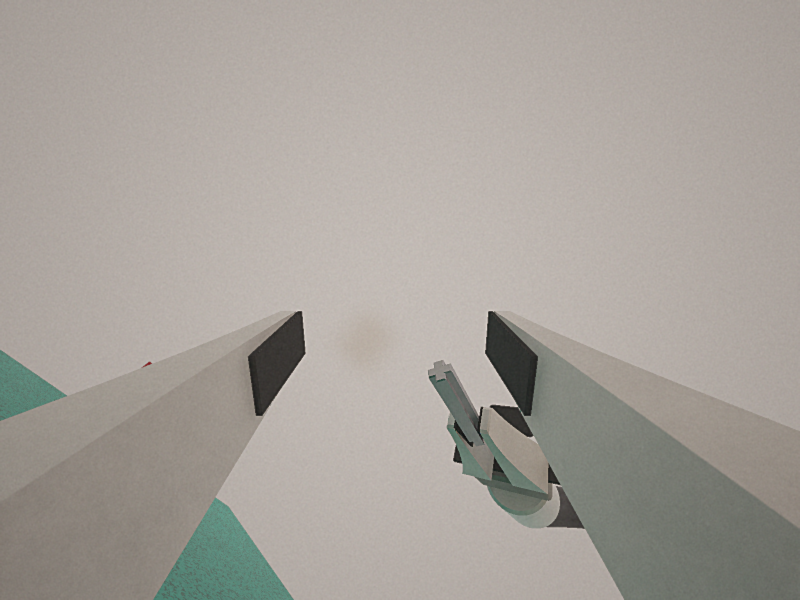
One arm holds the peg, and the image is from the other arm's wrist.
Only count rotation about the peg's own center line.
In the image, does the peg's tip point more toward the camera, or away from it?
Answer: Toward
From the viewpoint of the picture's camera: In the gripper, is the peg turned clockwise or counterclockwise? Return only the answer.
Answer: Counterclockwise
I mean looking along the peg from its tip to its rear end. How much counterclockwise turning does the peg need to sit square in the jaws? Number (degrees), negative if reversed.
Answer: -22.2
